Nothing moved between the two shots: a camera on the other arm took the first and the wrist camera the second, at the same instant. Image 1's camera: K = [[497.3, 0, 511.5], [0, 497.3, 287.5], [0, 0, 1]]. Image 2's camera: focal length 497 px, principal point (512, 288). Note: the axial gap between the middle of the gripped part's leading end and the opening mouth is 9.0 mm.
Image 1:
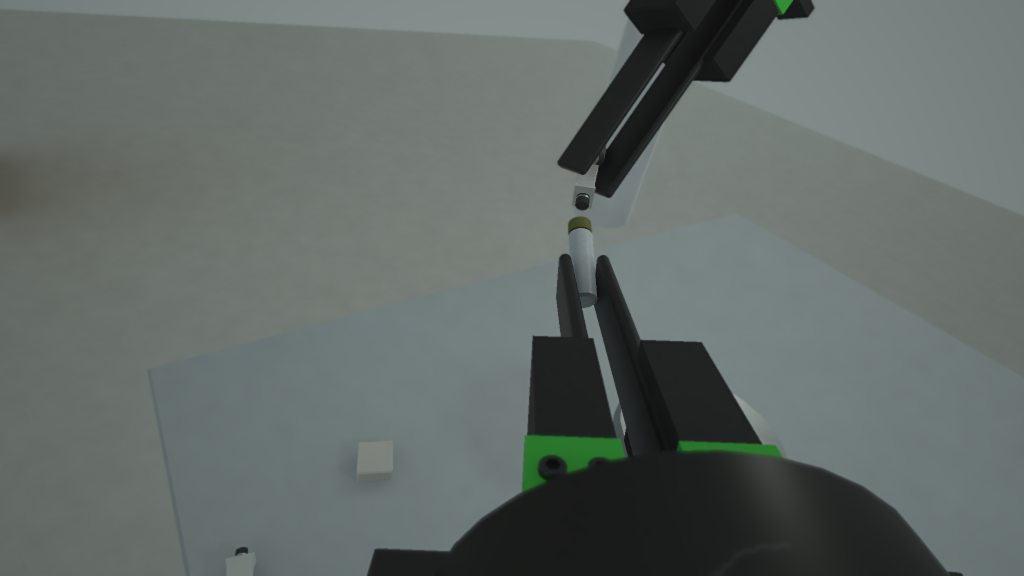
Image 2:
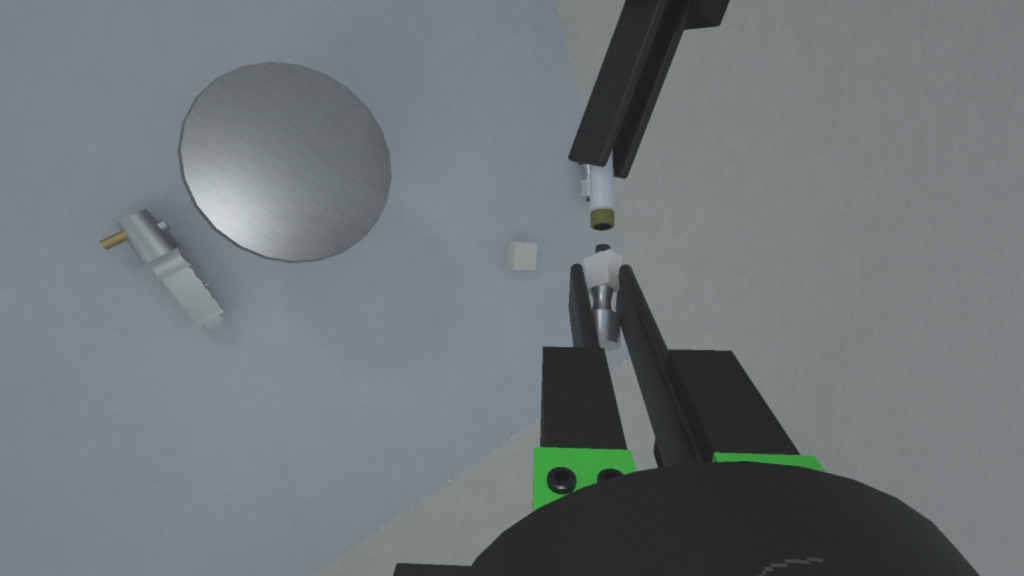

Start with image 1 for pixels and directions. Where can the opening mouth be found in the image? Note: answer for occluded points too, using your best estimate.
(579, 223)
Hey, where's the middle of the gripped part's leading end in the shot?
(581, 206)
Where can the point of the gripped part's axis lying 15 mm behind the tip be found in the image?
(586, 179)
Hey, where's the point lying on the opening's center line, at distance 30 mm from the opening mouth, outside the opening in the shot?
(576, 173)
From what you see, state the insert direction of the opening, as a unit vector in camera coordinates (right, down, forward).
[-0.03, 0.81, -0.58]
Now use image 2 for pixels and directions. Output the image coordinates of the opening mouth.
(602, 226)
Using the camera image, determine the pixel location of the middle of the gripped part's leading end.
(603, 247)
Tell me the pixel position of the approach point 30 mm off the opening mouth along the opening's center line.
(604, 301)
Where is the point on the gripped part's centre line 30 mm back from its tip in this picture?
(601, 320)
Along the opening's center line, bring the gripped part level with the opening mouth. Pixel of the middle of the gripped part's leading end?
(602, 225)
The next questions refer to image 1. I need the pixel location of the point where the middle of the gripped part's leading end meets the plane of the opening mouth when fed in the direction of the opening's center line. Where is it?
(582, 222)
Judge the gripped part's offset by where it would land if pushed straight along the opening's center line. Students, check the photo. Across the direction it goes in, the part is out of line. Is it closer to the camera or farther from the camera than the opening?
Closer
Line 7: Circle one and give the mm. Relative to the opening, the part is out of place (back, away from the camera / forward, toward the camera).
Forward, toward the camera, 0.8 mm
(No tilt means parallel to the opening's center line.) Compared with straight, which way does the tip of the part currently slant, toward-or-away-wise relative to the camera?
Away from the camera
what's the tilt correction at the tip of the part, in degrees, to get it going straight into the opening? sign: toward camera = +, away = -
+3°
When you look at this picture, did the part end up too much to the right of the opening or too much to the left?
right
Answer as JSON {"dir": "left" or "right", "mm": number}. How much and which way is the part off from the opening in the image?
{"dir": "right", "mm": 1.4}
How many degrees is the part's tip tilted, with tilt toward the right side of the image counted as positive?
-10°
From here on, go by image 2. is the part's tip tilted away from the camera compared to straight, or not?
yes
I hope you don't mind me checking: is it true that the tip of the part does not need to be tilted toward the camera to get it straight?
No
